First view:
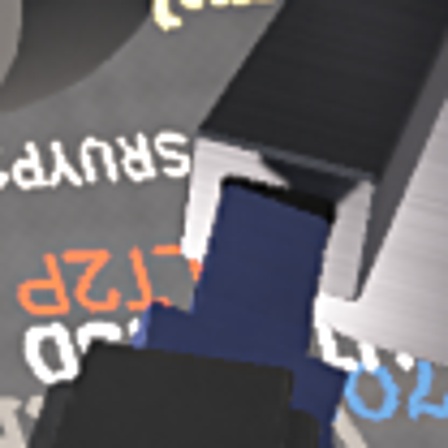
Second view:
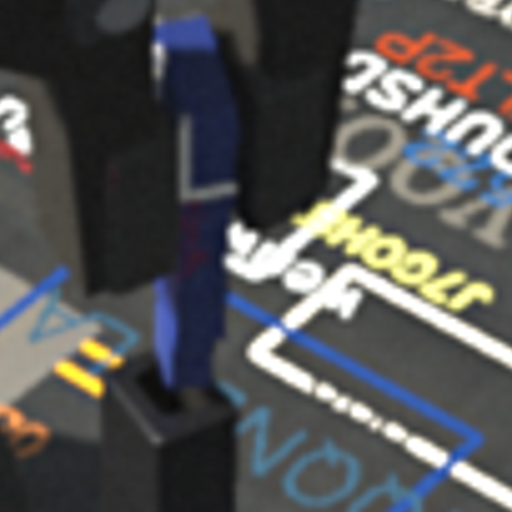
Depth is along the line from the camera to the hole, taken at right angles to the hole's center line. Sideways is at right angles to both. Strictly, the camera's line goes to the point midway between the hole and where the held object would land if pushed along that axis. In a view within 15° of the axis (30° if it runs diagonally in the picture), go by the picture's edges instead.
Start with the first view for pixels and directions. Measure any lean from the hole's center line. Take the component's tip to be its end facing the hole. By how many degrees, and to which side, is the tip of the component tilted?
11° to the left

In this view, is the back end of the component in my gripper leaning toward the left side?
No

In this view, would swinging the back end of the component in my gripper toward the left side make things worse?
No

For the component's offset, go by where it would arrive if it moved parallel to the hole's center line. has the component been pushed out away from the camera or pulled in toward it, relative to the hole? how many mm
pulled in toward the camera, 1.4 mm

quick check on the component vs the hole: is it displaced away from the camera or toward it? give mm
toward the camera, 1.4 mm

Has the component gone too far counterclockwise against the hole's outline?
No
